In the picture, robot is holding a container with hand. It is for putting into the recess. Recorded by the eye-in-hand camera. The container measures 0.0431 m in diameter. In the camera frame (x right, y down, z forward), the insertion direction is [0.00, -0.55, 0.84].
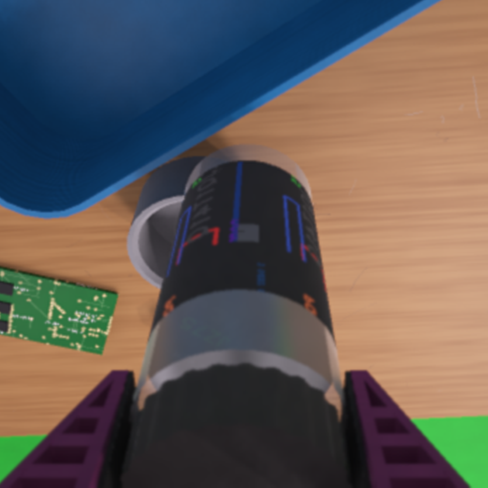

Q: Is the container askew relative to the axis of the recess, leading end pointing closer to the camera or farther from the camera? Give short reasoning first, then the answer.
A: If it were straight, the container would be seen about 38° from end-on
It's seen about 31° from end-on
Its rear end leans 38 - 31 = 7° closer to the camera, so its leading end points farther from the camera
Answer: farther
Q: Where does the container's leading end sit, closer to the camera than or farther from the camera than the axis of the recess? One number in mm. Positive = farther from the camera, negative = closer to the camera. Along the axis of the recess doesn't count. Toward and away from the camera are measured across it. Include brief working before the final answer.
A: Leading end at (248, 197), recess at (197, 250)
Gap along the axis ≈ 8.4 mm
Pushed straight in, it lands at (248, 183)
Its miss has a component of 71.3 px closer to the camera
Scale that way ≈ 2.06 px/mm
Offset = 71.3 / 2.06 = 34.6 mm
Answer: -34.6
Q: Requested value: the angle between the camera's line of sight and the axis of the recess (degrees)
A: 43
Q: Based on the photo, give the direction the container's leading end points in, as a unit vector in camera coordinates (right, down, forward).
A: [0.00, -0.45, 0.89]
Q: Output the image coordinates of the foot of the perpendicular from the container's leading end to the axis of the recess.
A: (194, 266)
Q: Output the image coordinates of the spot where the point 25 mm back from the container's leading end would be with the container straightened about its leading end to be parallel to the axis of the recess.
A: (246, 247)
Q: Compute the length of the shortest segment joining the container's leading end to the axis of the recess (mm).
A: 38.4
